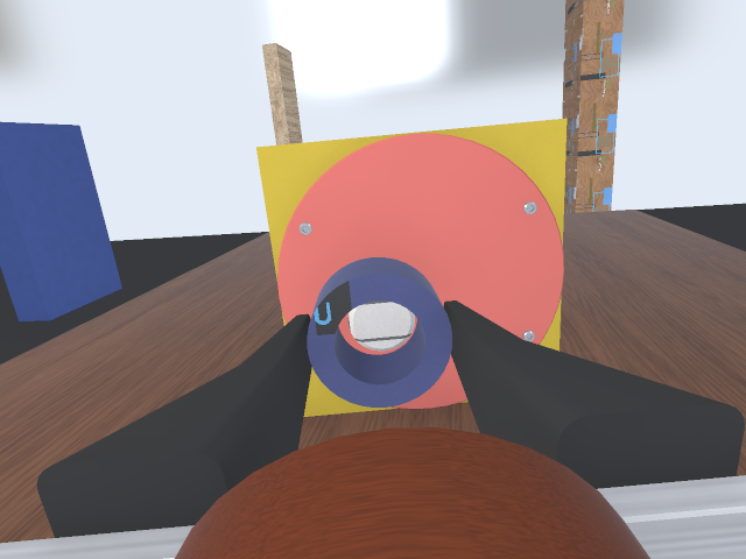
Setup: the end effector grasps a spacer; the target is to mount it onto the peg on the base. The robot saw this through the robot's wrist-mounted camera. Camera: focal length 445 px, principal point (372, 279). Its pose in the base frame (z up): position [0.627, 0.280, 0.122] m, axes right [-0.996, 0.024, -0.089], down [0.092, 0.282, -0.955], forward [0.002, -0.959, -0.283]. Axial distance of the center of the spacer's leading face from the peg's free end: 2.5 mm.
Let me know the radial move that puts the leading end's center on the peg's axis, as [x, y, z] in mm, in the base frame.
[-1.4, 0.0, -2.5]

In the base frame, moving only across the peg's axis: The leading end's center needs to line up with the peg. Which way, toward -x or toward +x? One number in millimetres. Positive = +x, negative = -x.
-1

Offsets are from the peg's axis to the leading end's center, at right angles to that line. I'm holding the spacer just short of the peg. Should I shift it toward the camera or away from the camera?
I should shift it away from the camera.

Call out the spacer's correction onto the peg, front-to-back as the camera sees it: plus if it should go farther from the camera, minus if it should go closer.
+3 mm

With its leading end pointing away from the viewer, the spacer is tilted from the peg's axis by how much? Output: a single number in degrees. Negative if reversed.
0

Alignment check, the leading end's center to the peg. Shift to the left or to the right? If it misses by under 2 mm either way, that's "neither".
neither

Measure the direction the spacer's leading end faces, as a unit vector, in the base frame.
[0.00, -1.00, 0.00]

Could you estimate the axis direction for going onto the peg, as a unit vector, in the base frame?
[0.00, -1.00, 0.00]
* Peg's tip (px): (381, 322)
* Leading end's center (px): (377, 318)
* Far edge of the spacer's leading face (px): (383, 375)
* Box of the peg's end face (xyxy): [352, 294, 410, 348]
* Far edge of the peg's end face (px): (384, 348)
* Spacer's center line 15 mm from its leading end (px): (379, 335)
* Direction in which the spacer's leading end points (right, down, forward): [-0.02, -0.28, 0.96]
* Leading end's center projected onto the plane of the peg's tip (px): (377, 316)
